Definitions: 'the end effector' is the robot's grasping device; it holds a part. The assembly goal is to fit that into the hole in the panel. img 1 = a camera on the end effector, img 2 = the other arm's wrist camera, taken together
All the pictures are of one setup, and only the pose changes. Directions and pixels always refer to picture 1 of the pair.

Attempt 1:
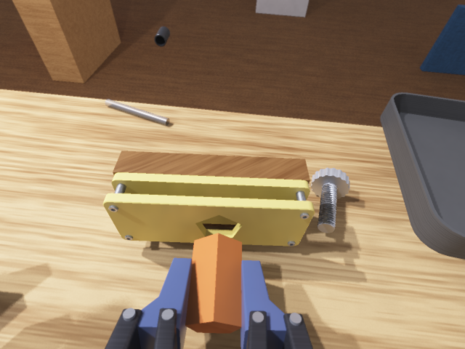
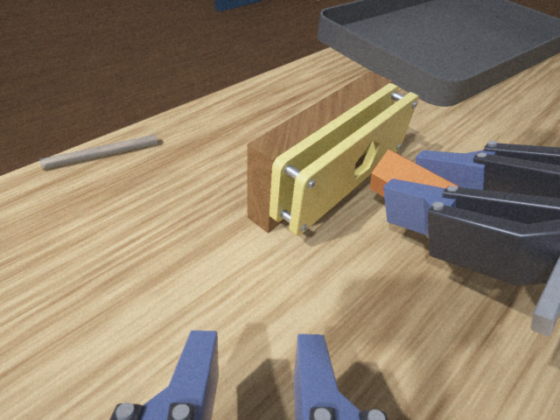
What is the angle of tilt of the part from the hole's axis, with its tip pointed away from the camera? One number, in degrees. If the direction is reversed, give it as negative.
0
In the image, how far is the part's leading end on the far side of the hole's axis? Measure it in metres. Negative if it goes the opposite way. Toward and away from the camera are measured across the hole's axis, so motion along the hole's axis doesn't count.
0.000
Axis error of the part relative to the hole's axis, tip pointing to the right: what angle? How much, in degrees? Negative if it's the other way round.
0
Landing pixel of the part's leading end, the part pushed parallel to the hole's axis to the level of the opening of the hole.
(219, 228)

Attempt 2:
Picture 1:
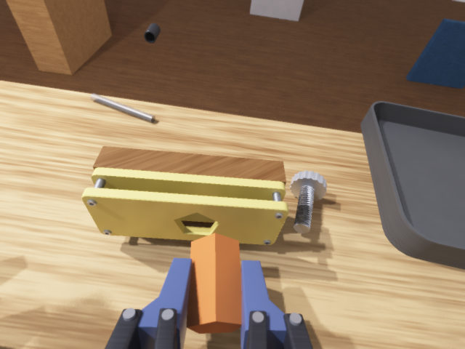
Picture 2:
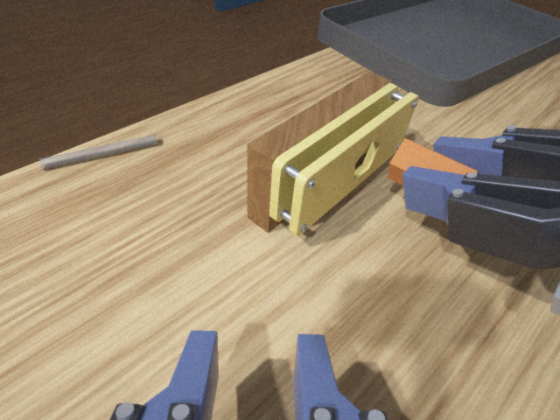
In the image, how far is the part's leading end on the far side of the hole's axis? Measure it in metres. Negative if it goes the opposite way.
-0.004
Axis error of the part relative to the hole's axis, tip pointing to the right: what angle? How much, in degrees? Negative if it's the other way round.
-4
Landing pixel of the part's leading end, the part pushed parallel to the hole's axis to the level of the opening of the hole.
(216, 223)

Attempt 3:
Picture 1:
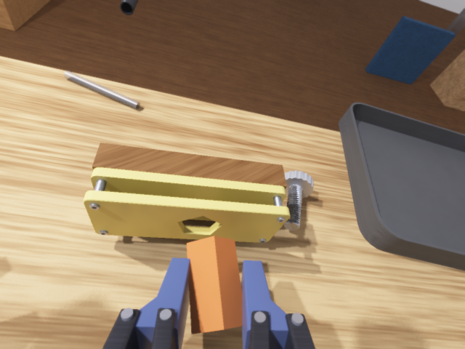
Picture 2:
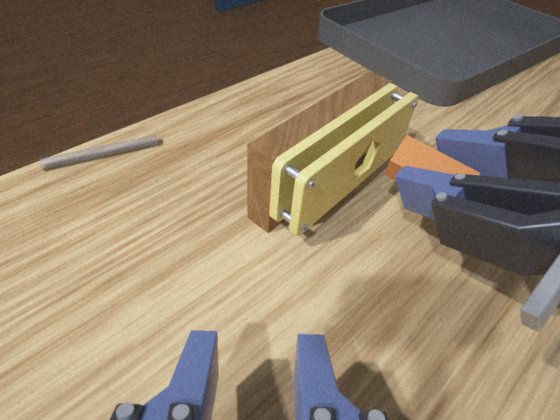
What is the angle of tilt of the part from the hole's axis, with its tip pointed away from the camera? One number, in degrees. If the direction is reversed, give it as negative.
-6
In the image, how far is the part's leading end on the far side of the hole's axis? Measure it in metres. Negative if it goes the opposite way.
-0.010
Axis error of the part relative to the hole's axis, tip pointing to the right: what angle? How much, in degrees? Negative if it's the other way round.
-6
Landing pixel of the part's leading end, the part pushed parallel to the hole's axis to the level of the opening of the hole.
(209, 219)

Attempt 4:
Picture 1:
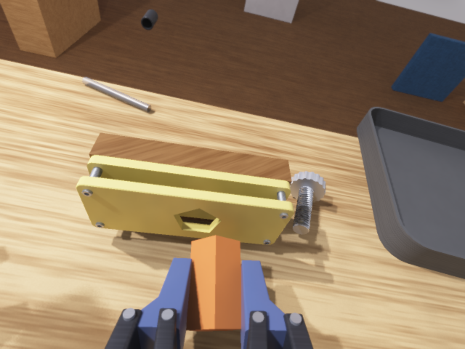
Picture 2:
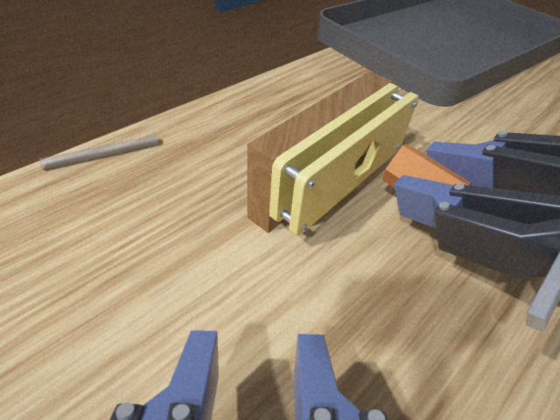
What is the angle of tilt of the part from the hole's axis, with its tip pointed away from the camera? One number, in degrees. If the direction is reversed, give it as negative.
-8
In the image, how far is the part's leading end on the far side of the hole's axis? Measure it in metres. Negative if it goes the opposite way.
0.001
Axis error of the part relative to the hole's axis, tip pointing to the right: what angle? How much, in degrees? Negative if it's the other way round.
-3
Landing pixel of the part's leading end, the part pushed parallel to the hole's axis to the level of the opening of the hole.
(217, 224)

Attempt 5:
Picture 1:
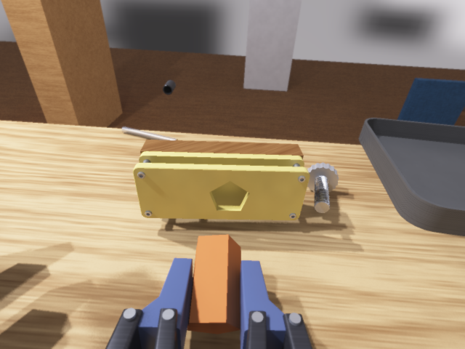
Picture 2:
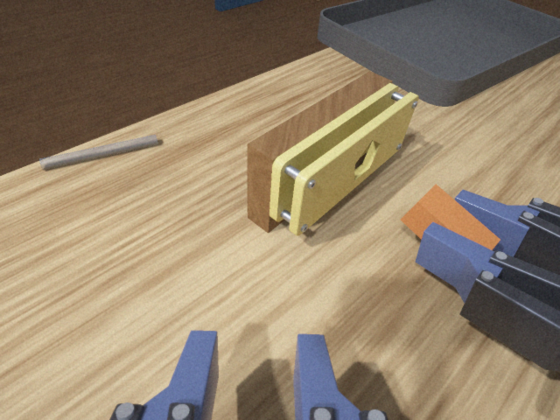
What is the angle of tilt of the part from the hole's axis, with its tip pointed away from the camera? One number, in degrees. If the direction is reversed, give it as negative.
-14
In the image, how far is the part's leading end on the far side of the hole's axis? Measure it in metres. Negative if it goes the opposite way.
0.002
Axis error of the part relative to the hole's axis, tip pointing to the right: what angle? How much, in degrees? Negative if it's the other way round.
2
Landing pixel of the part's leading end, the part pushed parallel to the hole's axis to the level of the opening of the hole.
(218, 200)
